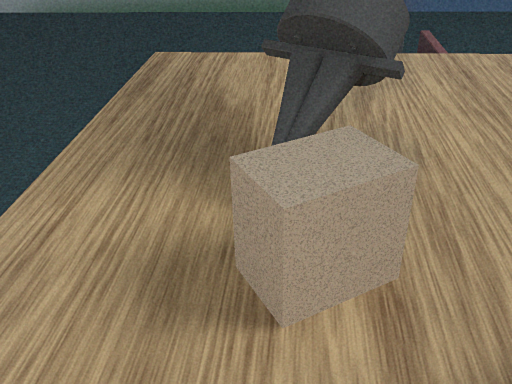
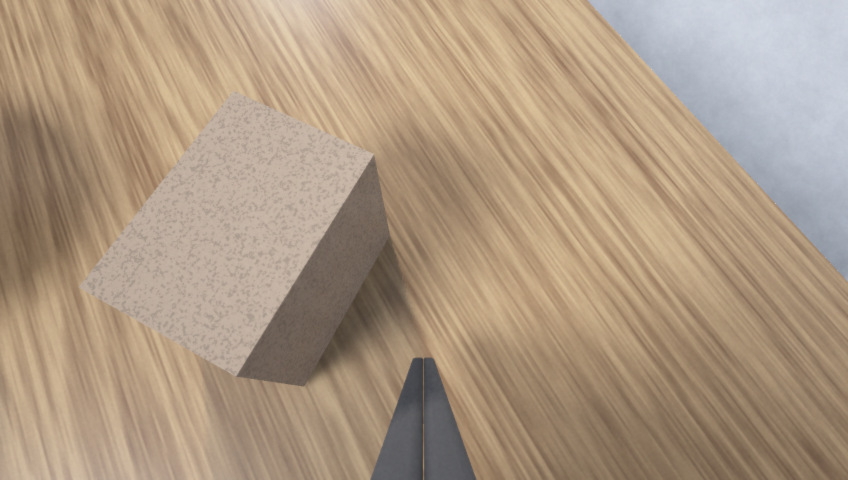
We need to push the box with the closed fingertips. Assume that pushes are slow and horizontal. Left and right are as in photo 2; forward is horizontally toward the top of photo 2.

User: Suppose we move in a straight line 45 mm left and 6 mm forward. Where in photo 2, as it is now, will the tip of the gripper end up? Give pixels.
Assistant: (277, 345)

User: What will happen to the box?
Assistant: It slides, and turns clockwise by about 15° (seen from above).
